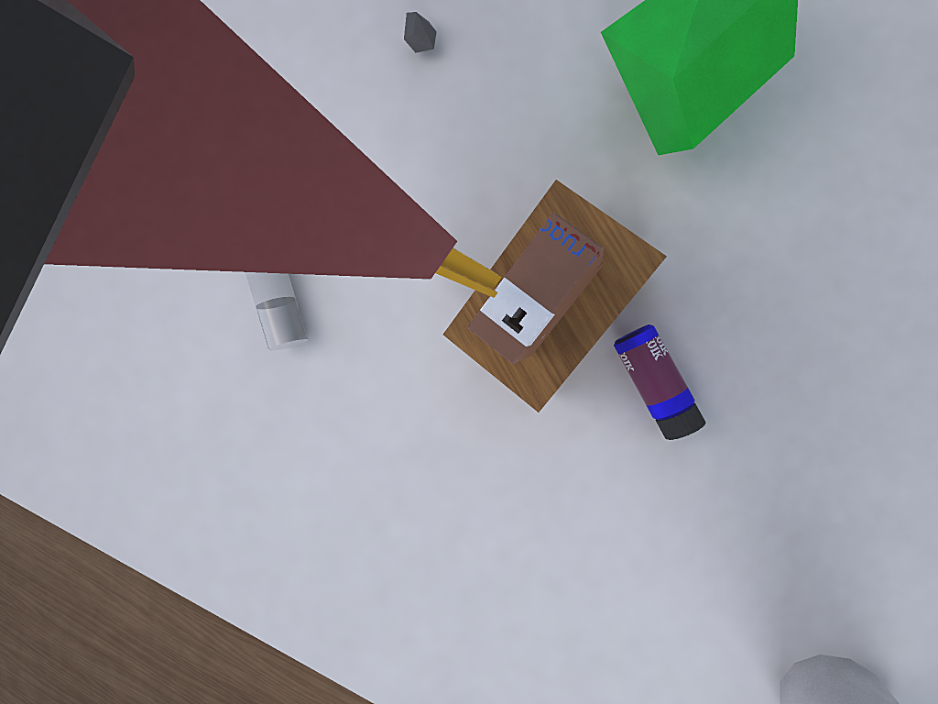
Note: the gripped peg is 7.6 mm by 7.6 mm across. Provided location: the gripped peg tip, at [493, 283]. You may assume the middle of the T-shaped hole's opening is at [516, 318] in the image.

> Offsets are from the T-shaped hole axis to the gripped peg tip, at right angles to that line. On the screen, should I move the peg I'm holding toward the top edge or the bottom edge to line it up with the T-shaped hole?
bottom

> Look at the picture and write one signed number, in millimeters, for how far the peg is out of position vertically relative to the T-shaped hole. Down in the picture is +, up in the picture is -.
-13 mm

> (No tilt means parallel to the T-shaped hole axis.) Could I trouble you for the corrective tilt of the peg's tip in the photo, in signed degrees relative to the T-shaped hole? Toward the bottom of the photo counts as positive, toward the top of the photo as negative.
-4.0°

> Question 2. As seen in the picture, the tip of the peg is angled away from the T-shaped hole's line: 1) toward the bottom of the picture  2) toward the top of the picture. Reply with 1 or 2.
1

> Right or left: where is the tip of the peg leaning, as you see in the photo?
right

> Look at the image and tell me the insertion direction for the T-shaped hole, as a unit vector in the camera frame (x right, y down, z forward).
[0.27, -0.05, 0.96]

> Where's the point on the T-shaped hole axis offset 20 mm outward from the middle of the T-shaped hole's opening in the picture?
[507, 317]

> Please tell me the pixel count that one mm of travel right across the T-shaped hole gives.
2.6

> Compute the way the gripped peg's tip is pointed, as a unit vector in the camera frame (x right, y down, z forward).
[0.36, 0.02, 0.93]

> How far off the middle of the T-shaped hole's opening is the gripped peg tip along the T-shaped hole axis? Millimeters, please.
Hard to tell when looking along the axis: probably 4 to 24 mm. A look from the side would help.

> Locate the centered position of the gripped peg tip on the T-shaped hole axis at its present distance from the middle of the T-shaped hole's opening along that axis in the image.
[511, 318]

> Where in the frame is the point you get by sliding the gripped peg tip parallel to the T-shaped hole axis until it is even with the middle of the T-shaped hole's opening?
[499, 286]
